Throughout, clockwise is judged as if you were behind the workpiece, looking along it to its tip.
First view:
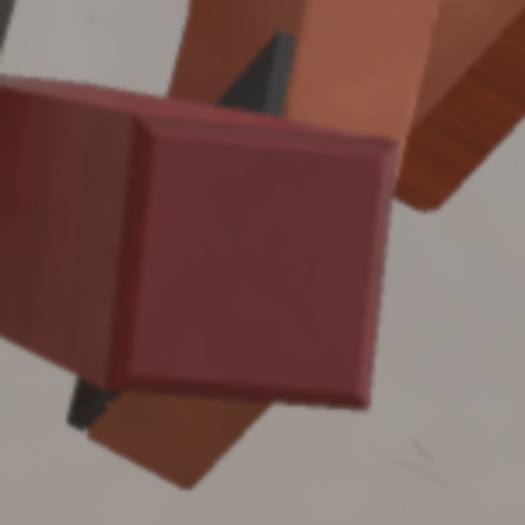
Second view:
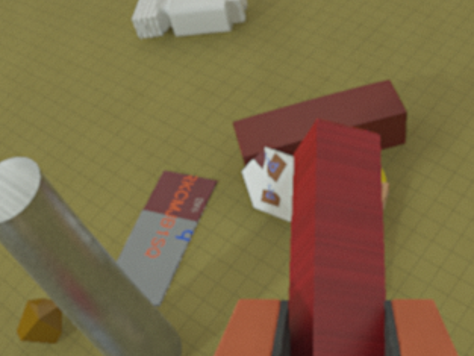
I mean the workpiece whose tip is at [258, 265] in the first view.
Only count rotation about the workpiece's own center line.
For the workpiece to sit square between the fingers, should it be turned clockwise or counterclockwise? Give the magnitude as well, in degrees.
counterclockwise, 23 degrees
